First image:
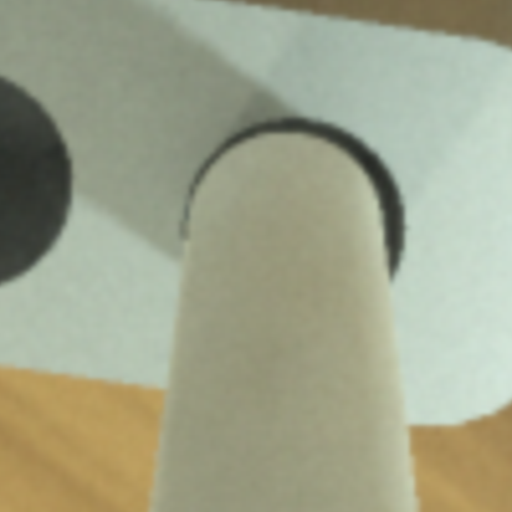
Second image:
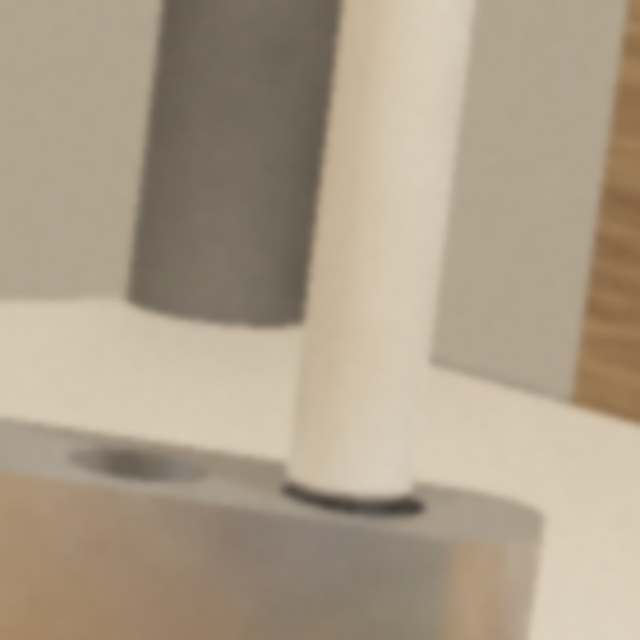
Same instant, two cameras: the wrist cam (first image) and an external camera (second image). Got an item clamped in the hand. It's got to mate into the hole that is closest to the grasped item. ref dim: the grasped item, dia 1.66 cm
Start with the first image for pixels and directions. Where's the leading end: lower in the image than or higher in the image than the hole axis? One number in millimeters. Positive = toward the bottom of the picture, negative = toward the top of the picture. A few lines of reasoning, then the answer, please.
Leading end at (285, 226), hole at (294, 230)
Gap along the axis ≈ 1.4 mm
Pushed straight in, it lands at (285, 222)
Its miss has a component of 8.1 px toward the top of the picture
Scale that way ≈ 11.47 px/mm
Offset = 8.1 / 11.47 = 0.7 mm
=> -0.7
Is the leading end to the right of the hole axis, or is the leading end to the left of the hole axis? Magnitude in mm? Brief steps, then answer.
Leading end at (285, 226), hole at (294, 230)
Gap along the axis ≈ 1.4 mm
Pushed straight in, it lands at (285, 222)
Its miss has a component of 9.1 px left
Scale that way ≈ 11.61 px/mm
Offset = 9.1 / 11.61 = 0.8 mm
=> Left, 0.8 mm
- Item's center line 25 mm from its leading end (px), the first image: (284, 308)
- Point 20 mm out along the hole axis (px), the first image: (296, 294)
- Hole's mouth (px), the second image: (353, 499)
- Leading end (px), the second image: (348, 486)
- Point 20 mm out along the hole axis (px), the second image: (373, 348)
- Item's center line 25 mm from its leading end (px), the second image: (371, 297)
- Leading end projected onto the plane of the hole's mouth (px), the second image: (347, 497)
